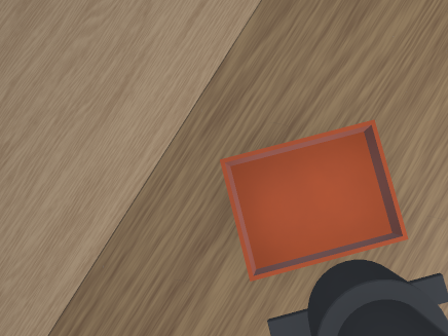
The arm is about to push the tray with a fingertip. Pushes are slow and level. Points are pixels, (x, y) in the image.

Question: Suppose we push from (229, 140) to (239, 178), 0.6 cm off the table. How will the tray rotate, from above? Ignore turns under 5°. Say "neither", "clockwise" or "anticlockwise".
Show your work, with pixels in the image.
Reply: In the image, it goes mostly down.
The center of mass is at (311, 199).
The push's line passes left of the center of mass.
Pushing down, left of the center of mass, turns it counterclockwise.
Answer: anticlockwise
